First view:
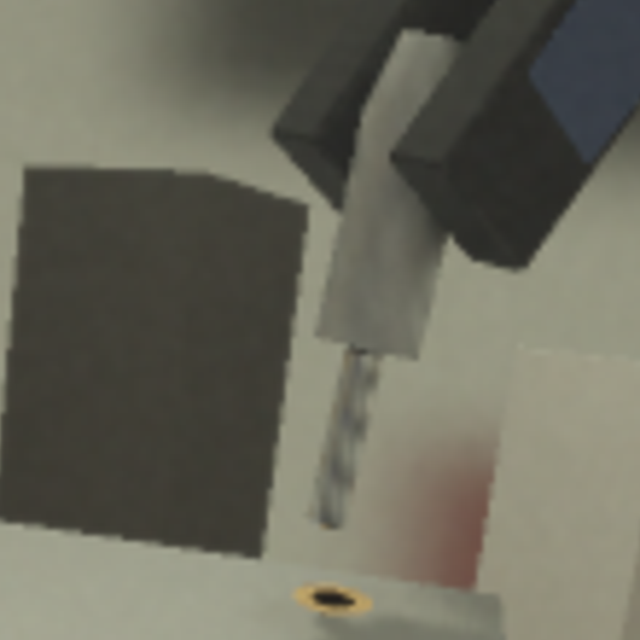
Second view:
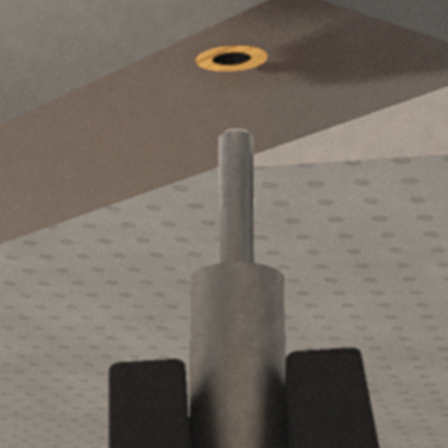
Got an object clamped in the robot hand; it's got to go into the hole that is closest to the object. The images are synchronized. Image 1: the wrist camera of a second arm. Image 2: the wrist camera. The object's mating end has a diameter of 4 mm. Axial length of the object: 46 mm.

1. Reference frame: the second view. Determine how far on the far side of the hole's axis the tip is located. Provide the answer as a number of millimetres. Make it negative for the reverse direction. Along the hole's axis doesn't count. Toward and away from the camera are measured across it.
+2
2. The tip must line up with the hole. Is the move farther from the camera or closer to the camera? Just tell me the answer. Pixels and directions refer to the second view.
closer
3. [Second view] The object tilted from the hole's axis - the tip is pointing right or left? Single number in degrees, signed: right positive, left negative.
+3
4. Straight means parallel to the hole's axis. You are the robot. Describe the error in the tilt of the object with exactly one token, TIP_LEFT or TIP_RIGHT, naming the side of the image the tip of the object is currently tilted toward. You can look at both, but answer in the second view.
TIP_RIGHT
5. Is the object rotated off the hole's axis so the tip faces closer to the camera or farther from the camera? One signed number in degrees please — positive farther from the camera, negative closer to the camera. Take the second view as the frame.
+10
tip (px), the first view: [324, 526]
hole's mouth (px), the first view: [332, 599]
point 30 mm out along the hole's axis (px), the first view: [373, 309]
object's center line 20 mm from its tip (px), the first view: [370, 327]
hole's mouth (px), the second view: [231, 58]
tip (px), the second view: [236, 133]
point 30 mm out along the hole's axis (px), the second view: [249, 314]
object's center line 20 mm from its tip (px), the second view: [237, 295]
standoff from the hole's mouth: 8 mm
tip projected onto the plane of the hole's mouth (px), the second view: [231, 65]
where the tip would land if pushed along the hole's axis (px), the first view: [314, 602]
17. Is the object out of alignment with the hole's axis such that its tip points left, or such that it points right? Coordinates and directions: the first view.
left
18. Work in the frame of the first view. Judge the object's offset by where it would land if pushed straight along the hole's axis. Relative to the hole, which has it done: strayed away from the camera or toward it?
toward
